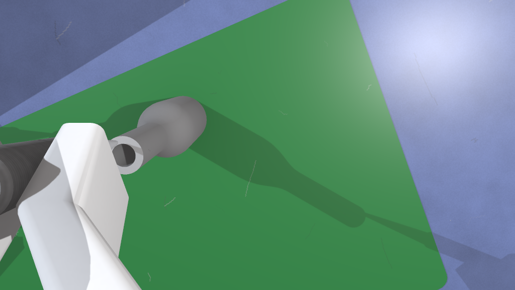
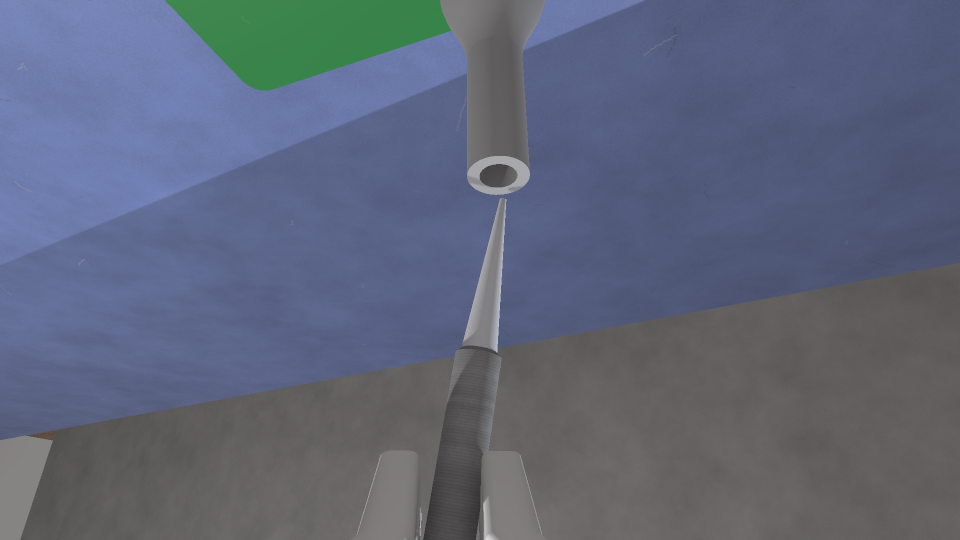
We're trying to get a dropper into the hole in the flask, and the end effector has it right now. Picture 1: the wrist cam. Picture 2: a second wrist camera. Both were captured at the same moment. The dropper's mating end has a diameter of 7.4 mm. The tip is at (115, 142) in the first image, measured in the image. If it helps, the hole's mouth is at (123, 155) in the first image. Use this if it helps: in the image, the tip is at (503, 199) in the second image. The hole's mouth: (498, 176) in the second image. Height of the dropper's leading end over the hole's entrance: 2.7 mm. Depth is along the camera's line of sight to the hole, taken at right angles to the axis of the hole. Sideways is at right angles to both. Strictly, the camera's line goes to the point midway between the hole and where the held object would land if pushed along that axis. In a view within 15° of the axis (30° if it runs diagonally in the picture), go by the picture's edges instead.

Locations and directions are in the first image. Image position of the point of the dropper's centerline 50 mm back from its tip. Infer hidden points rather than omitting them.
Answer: (63, 158)
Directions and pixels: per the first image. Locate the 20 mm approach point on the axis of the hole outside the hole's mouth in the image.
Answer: (99, 169)
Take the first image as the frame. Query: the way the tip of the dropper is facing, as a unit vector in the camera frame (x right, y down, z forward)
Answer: [-0.16, -0.07, 0.98]
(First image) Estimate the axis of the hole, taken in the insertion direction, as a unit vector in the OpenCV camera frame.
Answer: [0.00, -0.19, 0.98]
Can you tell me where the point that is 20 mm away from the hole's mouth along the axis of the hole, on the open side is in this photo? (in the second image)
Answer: (501, 255)
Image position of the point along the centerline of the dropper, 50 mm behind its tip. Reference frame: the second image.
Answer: (467, 424)
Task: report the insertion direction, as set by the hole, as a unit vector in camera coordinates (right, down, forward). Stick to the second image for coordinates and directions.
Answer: [0.00, -0.89, 0.46]
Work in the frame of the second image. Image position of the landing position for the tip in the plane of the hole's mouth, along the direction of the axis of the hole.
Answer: (502, 189)
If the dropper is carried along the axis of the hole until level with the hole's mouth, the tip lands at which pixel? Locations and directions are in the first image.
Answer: (118, 141)
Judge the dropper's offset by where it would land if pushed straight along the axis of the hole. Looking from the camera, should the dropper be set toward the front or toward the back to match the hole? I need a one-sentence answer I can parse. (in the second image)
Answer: It should be set toward the front.
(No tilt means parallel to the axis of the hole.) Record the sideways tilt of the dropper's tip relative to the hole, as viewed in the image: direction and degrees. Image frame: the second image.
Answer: Right, 10°
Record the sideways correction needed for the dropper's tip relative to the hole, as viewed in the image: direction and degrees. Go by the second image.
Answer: Left, 10°
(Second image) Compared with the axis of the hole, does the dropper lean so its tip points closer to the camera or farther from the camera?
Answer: Closer
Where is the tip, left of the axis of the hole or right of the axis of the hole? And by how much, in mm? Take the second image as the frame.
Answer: Right, 1 mm
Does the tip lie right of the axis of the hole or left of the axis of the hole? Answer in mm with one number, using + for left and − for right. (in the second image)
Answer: -1
